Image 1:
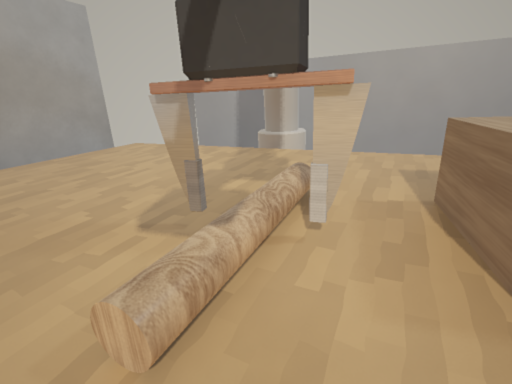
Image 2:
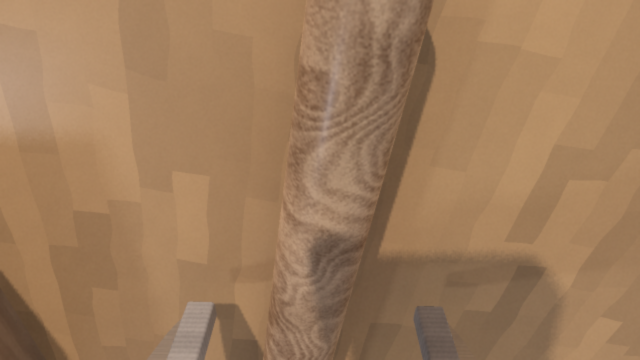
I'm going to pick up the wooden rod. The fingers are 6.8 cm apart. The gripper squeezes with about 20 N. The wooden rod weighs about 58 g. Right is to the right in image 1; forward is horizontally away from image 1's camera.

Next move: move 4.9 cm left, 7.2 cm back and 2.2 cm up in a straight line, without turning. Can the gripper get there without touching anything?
Yes
